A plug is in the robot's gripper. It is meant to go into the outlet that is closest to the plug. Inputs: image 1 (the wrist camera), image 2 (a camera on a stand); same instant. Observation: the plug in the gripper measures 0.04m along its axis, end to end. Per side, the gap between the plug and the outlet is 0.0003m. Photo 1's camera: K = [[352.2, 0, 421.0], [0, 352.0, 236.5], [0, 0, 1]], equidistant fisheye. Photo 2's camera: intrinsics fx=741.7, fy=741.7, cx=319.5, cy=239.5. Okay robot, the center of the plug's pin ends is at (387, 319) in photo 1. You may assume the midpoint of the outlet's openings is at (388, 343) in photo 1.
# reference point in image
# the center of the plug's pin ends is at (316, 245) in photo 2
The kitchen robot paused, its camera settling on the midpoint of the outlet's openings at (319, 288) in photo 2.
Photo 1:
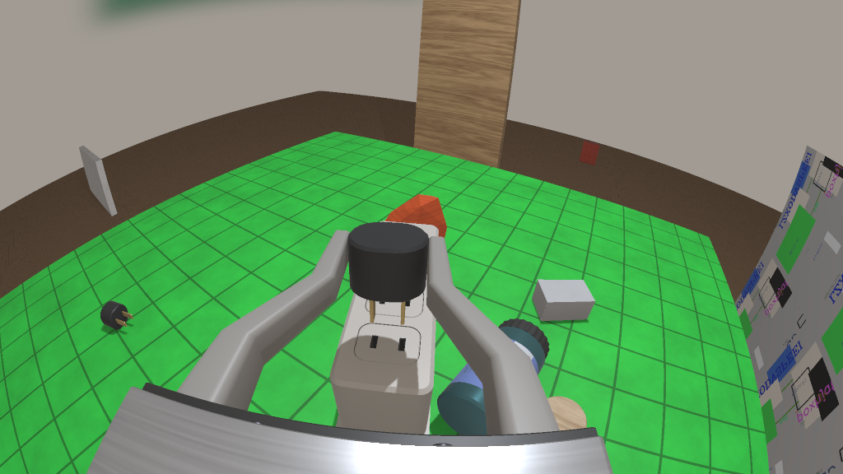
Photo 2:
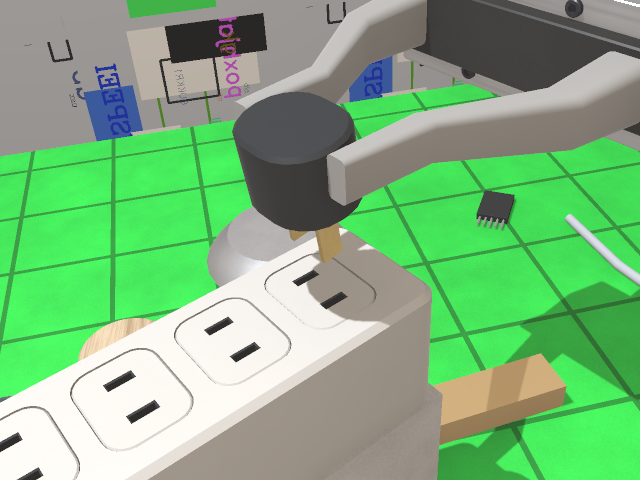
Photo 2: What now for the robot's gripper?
Tilt the plug's rear end 5 degrees right and 5 degrees farther from the camera, pivoting on its tip. Then guide it straight in.
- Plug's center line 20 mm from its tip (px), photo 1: (387, 279)
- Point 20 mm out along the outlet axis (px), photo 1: (387, 311)
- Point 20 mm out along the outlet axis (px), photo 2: (315, 232)
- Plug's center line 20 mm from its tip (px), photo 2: (304, 187)
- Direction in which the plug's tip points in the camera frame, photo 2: [0.14, 0.72, 0.67]
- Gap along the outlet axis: 15.5 mm
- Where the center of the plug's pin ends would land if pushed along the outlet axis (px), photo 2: (319, 288)
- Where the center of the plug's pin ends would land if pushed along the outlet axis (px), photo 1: (387, 343)
